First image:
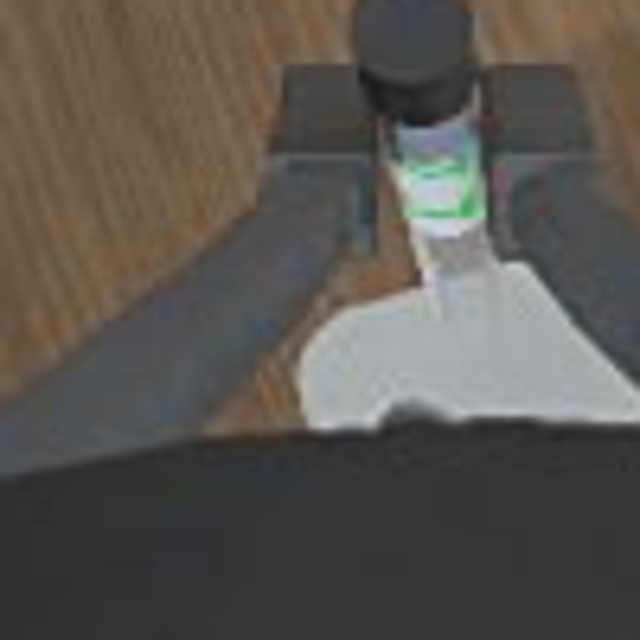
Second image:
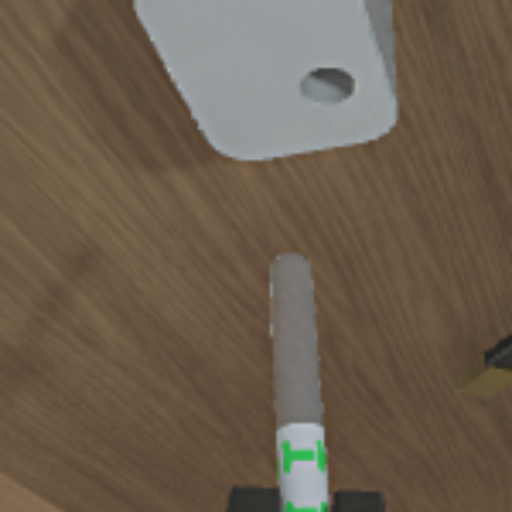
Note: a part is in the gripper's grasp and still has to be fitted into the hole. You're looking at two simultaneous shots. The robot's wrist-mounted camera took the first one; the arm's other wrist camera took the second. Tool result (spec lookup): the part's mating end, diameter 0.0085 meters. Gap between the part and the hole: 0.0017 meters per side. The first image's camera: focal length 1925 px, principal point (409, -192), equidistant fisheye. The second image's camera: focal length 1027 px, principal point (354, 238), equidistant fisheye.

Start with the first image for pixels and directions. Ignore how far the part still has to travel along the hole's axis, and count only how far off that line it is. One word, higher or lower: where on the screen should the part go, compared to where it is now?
lower

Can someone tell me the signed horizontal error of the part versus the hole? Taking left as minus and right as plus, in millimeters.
+7.4 mm

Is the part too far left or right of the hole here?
right

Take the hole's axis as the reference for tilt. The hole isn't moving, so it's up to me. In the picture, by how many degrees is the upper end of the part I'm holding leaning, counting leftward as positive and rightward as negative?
4°

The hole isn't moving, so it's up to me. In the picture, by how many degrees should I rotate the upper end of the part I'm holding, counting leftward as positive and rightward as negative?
-4°

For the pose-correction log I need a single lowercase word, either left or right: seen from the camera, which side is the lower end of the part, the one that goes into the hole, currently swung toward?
right
